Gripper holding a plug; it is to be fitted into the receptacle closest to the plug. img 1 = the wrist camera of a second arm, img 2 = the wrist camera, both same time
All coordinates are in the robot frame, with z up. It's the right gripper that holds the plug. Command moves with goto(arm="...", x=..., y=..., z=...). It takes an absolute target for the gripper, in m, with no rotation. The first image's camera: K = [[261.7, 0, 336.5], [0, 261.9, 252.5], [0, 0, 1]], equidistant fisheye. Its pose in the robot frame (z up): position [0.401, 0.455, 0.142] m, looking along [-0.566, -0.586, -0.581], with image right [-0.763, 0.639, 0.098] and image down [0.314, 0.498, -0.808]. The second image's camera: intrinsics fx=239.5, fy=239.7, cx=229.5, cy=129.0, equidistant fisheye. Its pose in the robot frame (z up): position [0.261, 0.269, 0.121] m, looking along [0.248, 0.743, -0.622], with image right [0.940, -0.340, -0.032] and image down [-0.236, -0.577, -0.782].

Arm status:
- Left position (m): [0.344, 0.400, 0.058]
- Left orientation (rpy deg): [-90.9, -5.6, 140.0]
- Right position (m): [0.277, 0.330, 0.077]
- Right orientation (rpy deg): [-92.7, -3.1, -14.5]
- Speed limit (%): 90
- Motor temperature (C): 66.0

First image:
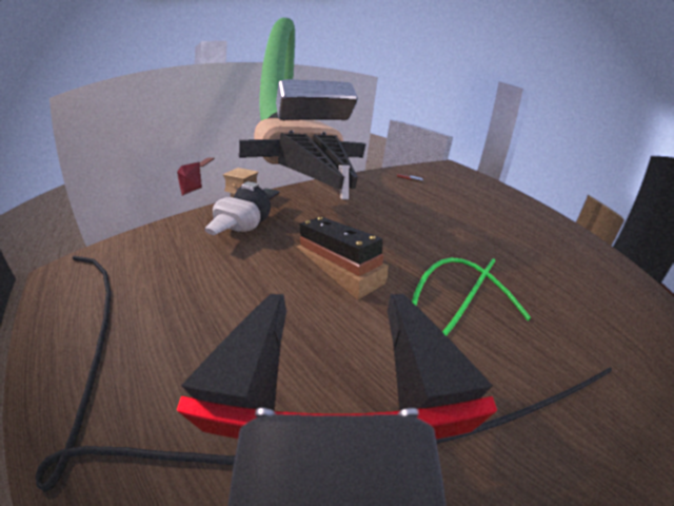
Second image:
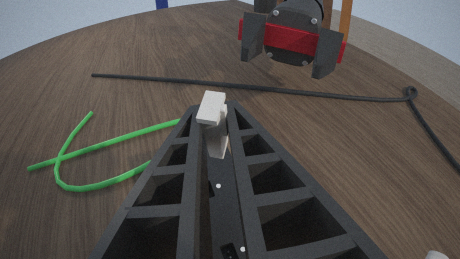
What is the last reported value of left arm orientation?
[-90.9, -5.6, 140.0]
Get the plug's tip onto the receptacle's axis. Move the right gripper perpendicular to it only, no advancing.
goto(arm="right", x=0.271, y=0.329, z=0.077)
